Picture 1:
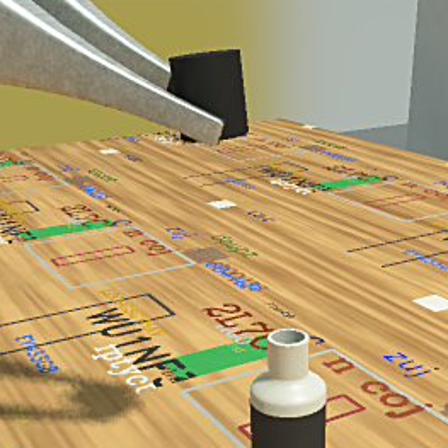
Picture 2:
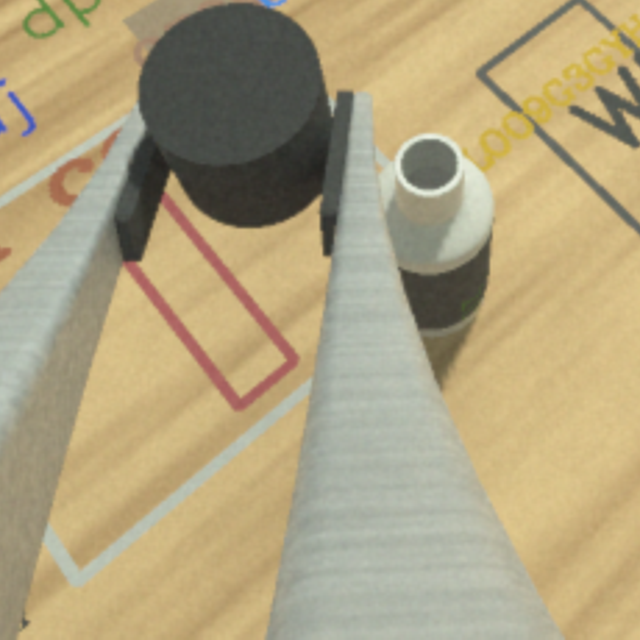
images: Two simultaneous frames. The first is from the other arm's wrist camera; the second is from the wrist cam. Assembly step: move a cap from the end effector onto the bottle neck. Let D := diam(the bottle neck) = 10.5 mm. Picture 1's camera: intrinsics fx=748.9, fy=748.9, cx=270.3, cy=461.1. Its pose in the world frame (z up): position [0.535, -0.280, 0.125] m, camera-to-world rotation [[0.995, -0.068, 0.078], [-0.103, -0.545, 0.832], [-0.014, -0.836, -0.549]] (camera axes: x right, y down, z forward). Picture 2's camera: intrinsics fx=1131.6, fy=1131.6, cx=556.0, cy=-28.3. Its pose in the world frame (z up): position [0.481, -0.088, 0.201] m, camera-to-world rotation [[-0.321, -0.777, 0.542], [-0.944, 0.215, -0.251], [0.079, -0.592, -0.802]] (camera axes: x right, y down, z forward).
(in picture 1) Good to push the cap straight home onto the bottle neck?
Not yet. Swing the cap's top 5 degrees right, pivoting on its lower end. Shift the cap 16.7 mm right and 20.8 mm closer to the camera. Then guide it straight on.
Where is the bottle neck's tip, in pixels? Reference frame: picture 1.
(288, 336)
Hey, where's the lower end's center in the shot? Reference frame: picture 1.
(214, 136)
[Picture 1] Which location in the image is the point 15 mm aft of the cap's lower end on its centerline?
(205, 66)
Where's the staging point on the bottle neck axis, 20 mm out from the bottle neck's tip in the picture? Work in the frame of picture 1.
(288, 258)
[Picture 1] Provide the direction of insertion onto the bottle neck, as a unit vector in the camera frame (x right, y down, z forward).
[0.01, 0.84, 0.55]
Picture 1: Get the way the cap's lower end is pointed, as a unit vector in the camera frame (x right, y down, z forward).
[0.10, 0.85, 0.53]
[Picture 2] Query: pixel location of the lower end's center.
(259, 153)
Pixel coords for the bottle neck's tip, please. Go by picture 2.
(429, 164)
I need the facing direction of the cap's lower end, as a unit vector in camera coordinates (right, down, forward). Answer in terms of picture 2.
[-0.07, 0.52, 0.85]
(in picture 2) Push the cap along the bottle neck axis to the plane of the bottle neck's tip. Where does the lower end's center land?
(301, 301)
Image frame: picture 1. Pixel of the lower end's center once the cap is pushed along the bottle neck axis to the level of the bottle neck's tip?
(223, 307)
